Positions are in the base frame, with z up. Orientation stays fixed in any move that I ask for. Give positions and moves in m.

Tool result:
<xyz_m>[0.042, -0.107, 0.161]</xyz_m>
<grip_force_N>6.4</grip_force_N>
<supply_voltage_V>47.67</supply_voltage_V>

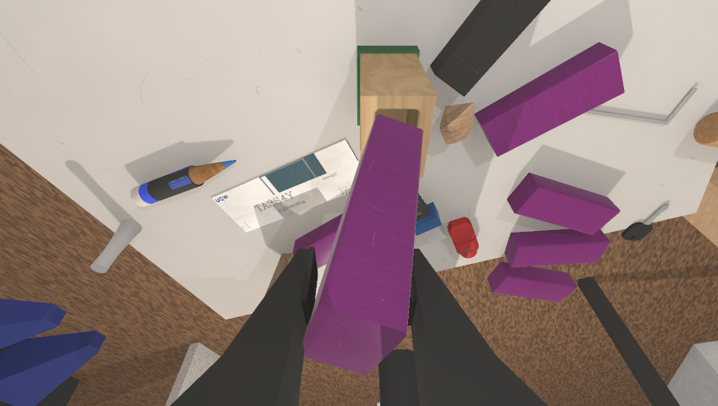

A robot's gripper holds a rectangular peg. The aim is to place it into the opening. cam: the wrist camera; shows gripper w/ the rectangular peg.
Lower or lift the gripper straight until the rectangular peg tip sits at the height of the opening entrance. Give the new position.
[0.042, -0.107, 0.136]

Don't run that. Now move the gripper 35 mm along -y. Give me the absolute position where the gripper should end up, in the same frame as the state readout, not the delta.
[0.042, -0.142, 0.161]

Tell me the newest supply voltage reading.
47.67 V
